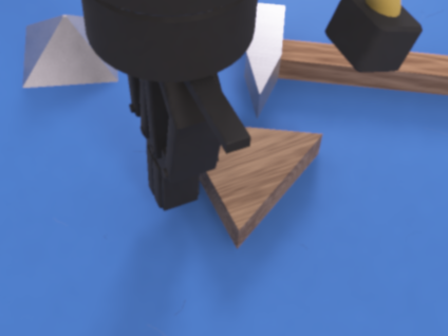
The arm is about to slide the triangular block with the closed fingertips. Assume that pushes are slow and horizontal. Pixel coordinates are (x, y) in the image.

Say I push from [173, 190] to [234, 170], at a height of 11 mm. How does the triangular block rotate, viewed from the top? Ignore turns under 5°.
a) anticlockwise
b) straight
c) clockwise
b
